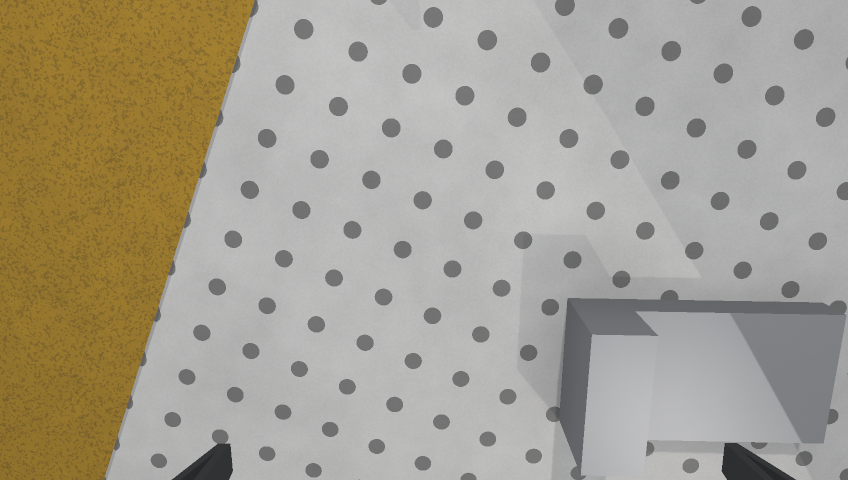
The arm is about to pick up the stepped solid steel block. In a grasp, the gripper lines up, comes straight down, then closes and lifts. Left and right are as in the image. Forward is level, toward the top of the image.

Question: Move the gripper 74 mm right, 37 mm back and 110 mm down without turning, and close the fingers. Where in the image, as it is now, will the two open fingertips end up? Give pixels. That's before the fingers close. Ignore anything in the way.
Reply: [506, 384] and [771, 383]

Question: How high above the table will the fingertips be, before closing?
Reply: 22 mm

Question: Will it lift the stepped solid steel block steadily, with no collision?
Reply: Yes

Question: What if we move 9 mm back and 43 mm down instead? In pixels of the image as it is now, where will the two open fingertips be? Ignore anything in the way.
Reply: [281, 400] and [650, 399]

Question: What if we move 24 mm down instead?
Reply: [261, 404] and [680, 404]

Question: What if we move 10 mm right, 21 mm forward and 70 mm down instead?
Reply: [327, 277] and [660, 275]

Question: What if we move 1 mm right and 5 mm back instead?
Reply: [236, 478] and [723, 478]
